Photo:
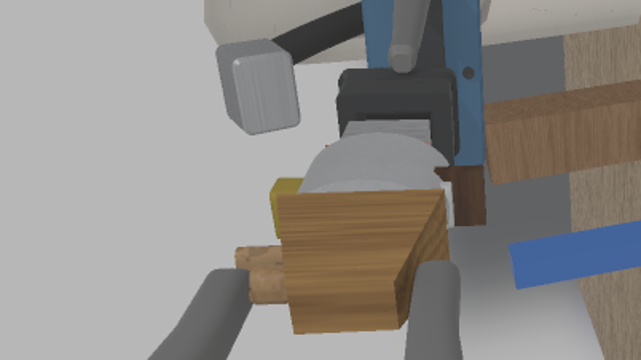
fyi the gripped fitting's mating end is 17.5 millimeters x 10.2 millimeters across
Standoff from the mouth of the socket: 27 mm
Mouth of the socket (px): [396, 135]
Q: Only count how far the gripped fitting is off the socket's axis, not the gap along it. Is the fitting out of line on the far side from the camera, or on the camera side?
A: On the camera side, 7 mm.
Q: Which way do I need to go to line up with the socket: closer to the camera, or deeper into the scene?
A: Deeper into the scene.
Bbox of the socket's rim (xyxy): [359, 114, 432, 155]
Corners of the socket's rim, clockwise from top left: [359, 115], [430, 114], [432, 154], [363, 155]
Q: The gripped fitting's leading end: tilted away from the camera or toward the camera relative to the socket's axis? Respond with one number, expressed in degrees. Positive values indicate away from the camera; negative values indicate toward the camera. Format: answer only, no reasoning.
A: -1
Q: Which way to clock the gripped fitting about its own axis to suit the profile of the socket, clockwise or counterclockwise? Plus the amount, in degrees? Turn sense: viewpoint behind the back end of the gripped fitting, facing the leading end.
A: Clockwise, 1°
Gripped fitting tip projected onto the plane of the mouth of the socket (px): [399, 107]
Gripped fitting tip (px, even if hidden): [392, 138]
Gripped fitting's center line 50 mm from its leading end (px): [367, 224]
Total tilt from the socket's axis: 2°
